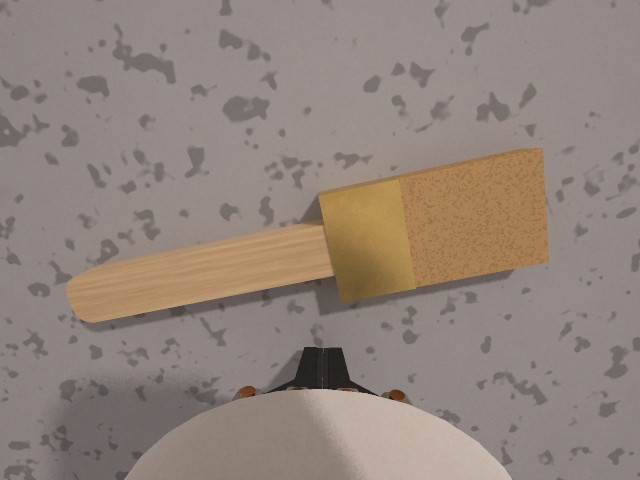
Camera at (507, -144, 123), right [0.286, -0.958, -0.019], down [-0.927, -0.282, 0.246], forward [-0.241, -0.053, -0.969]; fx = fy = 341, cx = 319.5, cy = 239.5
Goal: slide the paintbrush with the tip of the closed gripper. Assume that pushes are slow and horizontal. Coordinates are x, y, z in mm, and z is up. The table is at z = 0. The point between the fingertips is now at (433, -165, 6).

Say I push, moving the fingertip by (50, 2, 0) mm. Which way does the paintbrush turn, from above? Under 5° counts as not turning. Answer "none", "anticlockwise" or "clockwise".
anticlockwise

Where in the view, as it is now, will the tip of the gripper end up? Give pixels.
(359, 235)

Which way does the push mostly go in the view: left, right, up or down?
up
